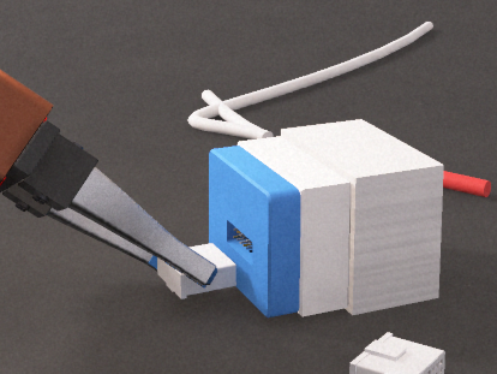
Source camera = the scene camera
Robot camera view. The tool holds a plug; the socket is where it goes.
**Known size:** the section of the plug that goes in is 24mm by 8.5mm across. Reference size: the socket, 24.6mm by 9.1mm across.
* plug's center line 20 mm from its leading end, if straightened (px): [172, 272]

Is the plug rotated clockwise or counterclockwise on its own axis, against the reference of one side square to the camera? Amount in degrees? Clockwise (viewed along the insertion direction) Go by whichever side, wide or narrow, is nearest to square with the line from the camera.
clockwise, 24°
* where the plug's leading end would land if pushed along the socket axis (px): [233, 262]

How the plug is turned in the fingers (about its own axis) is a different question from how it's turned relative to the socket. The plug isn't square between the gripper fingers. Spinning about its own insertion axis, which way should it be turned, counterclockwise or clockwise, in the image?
counterclockwise

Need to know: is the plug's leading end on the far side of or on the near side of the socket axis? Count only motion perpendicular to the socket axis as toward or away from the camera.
far side

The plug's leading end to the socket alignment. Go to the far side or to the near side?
near side
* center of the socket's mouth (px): [239, 242]
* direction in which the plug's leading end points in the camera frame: [0.89, -0.08, 0.44]

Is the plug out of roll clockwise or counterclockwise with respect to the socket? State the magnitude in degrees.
counterclockwise, 1°

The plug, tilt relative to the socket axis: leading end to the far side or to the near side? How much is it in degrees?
0°
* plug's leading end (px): [224, 263]
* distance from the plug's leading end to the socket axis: 1.17 cm
